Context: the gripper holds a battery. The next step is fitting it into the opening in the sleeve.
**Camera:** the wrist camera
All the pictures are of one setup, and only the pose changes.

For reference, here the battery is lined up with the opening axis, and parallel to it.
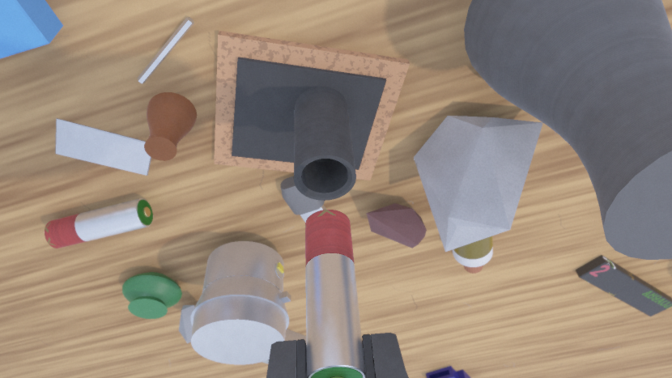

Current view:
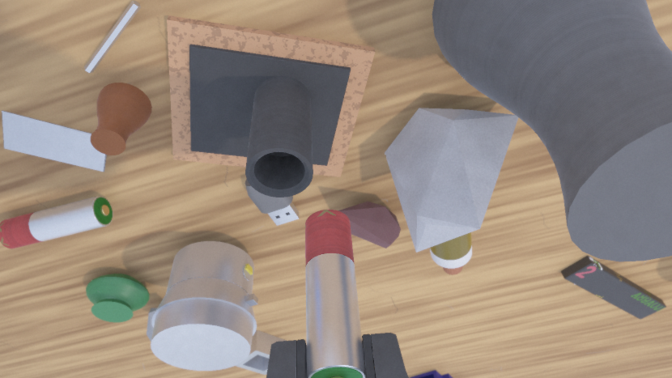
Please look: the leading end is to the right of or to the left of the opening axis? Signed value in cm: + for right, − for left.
1.52
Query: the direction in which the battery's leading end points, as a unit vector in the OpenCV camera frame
[-0.05, -0.69, 0.72]

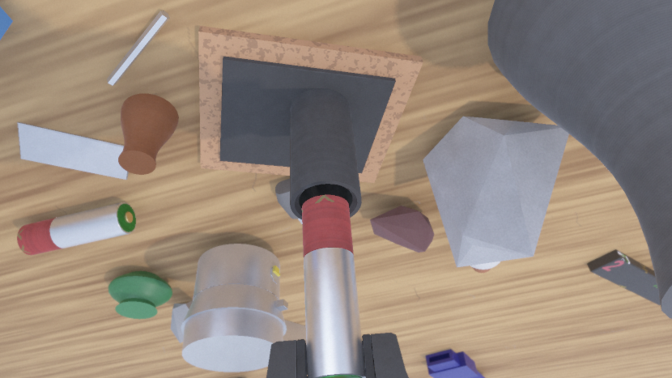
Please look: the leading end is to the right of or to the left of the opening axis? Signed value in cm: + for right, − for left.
-0.03
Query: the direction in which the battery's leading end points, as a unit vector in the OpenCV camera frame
[-0.07, -0.83, 0.55]

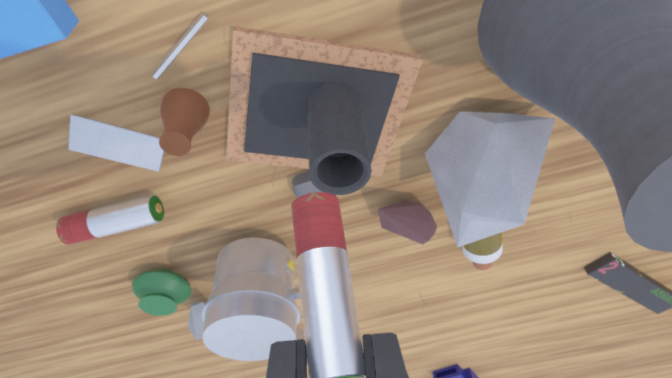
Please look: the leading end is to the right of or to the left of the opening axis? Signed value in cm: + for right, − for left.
-0.88
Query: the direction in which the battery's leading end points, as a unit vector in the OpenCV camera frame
[-0.14, -0.86, 0.49]

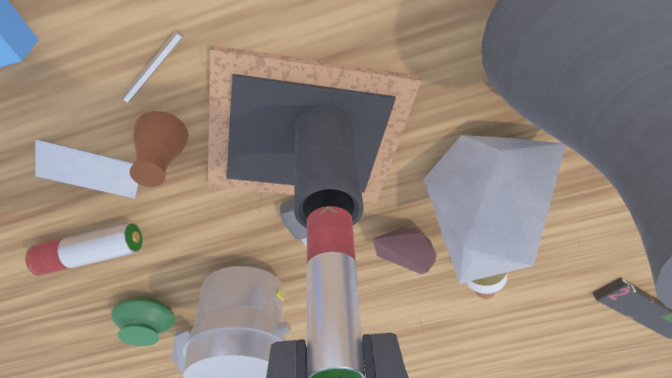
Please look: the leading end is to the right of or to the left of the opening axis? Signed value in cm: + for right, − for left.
0.00
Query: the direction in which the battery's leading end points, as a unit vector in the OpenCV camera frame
[-0.04, -0.72, 0.69]

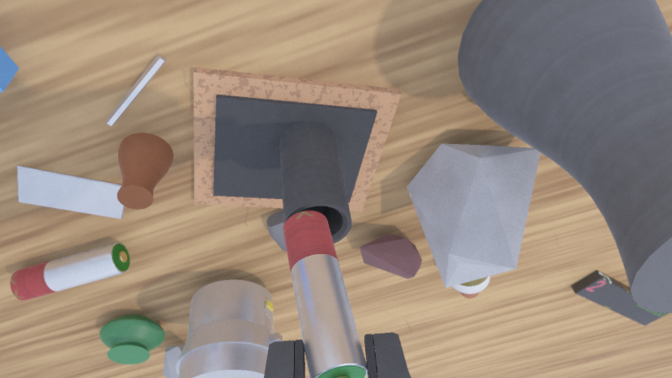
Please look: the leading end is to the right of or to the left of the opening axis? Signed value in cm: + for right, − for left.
-0.41
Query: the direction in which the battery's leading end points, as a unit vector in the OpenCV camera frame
[-0.21, -0.68, 0.70]

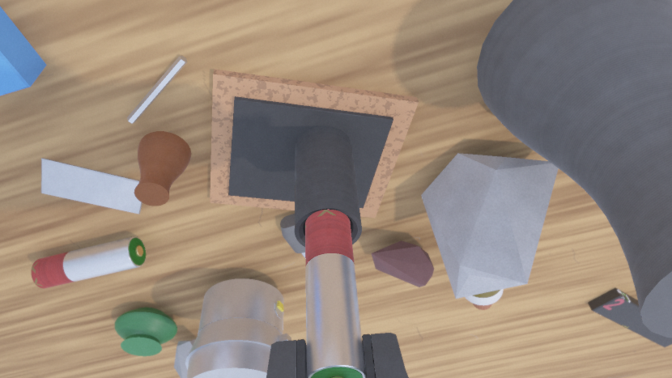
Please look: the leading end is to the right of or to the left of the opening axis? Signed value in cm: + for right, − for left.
-0.01
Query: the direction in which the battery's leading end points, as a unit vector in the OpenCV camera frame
[-0.05, -0.69, 0.72]

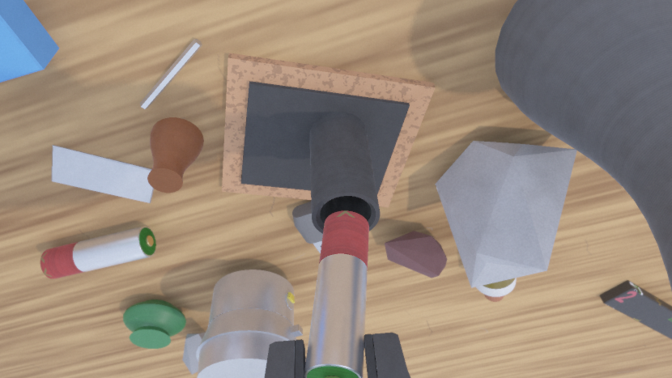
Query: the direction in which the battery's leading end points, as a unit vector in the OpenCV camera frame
[0.08, -0.68, 0.73]
